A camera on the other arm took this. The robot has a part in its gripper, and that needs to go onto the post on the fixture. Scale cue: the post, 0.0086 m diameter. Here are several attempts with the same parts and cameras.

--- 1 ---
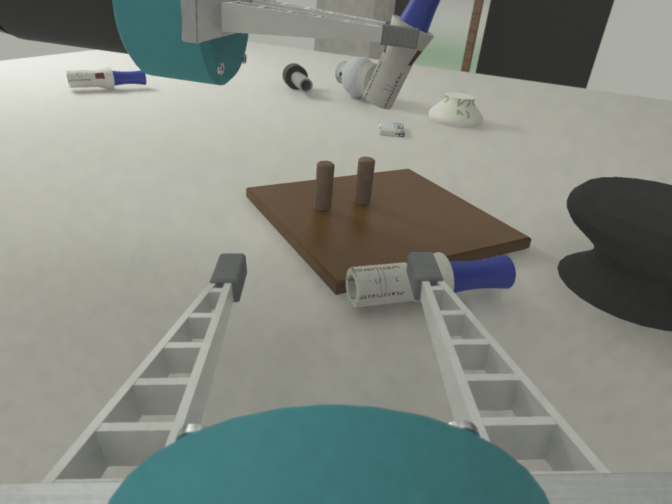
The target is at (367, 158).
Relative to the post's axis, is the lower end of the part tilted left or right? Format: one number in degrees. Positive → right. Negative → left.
-19
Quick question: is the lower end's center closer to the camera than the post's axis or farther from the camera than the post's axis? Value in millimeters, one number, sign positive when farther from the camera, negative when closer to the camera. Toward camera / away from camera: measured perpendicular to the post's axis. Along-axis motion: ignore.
0
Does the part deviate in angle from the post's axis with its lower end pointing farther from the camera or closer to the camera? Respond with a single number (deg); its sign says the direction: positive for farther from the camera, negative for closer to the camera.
+3
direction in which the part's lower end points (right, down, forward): [-0.40, 0.76, 0.52]
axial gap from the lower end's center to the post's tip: 28 mm

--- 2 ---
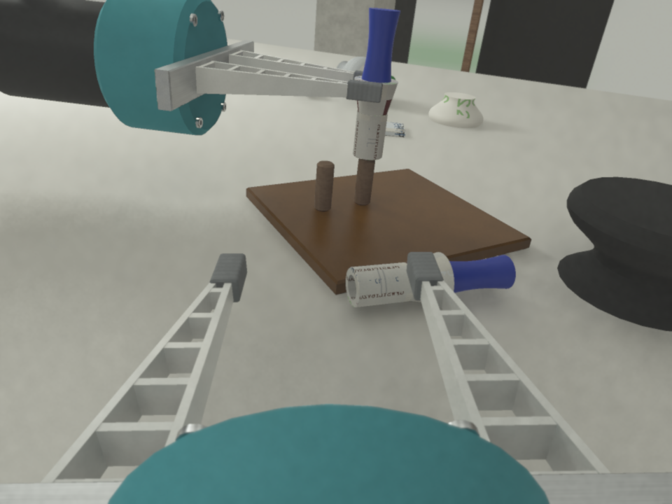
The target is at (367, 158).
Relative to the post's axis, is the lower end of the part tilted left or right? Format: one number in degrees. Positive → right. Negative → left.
0
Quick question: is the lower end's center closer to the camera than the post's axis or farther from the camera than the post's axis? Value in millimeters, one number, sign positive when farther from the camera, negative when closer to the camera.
0
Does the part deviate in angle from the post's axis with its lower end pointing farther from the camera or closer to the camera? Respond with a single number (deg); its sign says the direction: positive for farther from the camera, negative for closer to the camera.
0
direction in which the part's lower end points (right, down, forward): [-0.08, 0.87, 0.49]
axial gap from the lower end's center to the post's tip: 2 mm

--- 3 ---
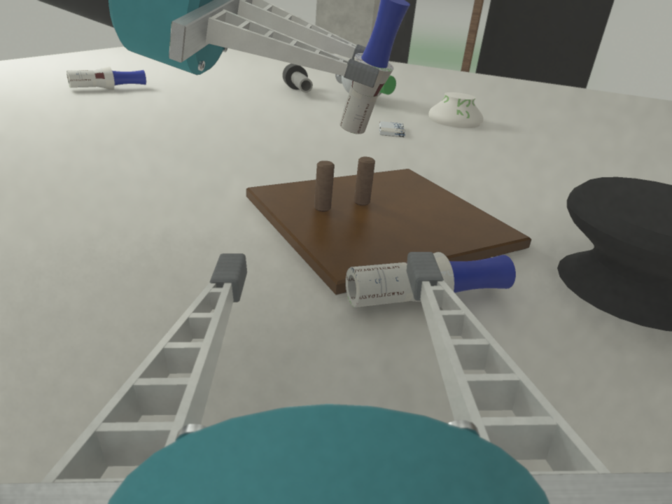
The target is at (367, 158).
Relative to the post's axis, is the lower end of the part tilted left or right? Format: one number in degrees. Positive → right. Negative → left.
-13
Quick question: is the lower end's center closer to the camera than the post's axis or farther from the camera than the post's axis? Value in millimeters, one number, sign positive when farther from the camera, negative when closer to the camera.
+27
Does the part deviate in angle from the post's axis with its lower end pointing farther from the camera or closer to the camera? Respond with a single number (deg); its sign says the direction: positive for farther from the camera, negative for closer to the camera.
+9
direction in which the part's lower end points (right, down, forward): [-0.29, 0.74, 0.61]
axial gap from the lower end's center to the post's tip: 8 mm

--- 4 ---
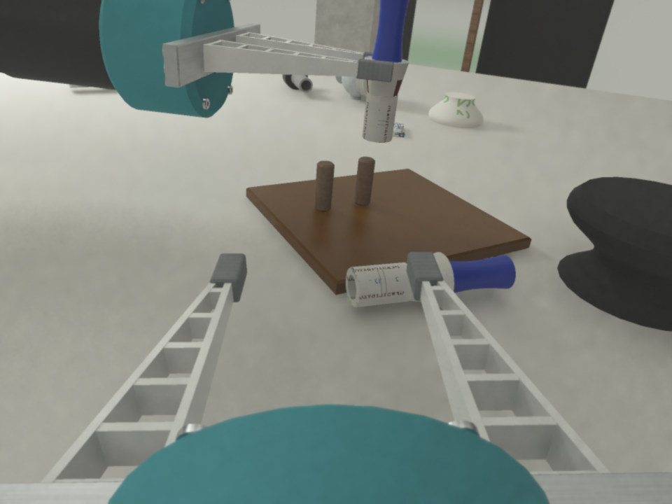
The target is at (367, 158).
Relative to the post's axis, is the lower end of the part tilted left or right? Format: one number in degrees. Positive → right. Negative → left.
0
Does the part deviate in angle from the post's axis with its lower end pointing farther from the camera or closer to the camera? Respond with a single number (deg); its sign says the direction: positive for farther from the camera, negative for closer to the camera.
0
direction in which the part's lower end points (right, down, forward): [-0.08, 0.87, 0.49]
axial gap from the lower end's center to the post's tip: 11 mm

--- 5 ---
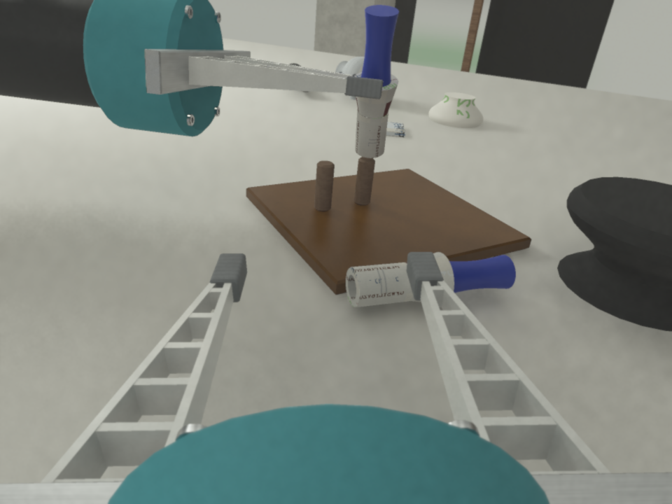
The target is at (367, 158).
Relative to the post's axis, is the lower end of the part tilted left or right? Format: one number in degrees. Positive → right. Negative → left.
+2
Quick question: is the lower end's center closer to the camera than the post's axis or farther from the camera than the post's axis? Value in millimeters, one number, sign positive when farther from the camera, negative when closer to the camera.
+1
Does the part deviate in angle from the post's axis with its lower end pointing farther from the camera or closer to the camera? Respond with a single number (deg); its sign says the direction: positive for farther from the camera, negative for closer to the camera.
+15
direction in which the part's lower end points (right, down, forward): [-0.03, 0.72, 0.69]
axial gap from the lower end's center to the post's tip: 4 mm
